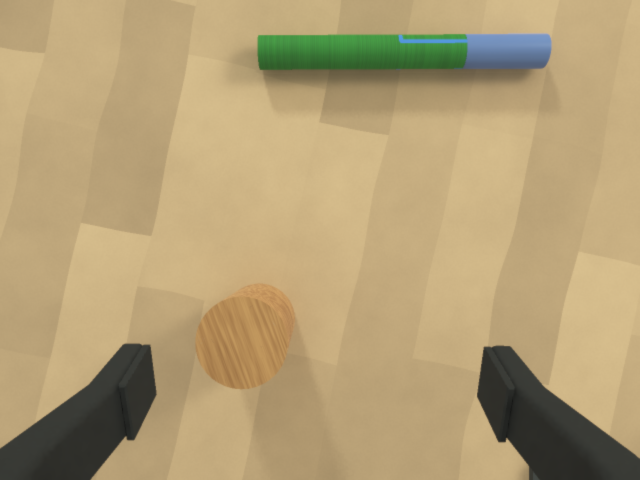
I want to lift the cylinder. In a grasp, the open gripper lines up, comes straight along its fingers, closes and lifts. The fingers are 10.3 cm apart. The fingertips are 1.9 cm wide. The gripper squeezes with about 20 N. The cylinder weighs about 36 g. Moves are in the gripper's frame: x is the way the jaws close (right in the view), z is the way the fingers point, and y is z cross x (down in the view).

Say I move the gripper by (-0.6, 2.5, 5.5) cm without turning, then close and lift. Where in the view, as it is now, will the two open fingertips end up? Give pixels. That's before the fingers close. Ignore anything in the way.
(185, 343) and (420, 344)

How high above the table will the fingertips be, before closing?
3.4 cm

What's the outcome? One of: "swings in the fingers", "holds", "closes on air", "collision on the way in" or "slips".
holds
